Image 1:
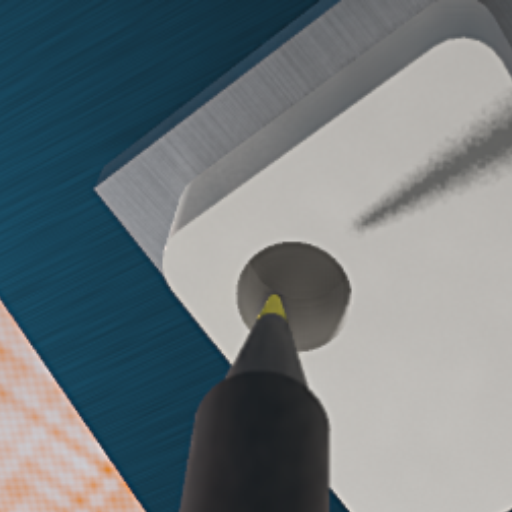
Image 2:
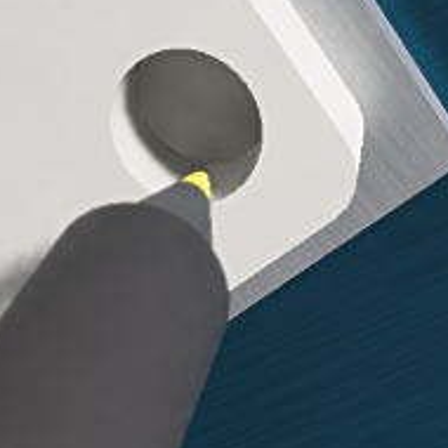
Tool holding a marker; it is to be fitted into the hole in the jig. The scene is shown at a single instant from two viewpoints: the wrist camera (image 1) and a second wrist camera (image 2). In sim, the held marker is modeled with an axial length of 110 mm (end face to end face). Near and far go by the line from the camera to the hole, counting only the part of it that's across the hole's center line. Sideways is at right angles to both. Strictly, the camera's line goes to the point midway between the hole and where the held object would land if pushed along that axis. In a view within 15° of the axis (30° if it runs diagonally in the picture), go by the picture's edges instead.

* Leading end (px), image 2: (200, 179)
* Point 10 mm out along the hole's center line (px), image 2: (176, 149)
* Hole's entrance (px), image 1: (294, 298)
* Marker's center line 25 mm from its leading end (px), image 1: (267, 376)
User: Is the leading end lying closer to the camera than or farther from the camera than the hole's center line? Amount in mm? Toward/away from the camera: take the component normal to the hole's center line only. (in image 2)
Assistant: 2.1 mm farther
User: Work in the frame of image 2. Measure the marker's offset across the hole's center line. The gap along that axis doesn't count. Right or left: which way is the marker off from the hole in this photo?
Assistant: It's off to the right.
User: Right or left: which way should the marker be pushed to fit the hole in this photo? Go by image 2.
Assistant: It should be pushed to the left.
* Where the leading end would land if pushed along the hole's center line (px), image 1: (278, 276)
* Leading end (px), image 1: (274, 300)
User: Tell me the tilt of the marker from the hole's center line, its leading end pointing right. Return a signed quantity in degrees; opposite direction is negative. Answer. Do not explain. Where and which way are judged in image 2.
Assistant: 1.5
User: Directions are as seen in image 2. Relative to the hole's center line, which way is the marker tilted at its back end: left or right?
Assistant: Left
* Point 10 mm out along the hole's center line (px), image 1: (290, 326)
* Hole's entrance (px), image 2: (187, 128)
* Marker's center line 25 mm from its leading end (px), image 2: (165, 244)
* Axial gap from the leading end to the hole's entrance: 9.0 mm
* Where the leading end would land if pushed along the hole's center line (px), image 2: (209, 159)
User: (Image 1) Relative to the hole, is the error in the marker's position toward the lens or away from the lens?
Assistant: Toward the lens
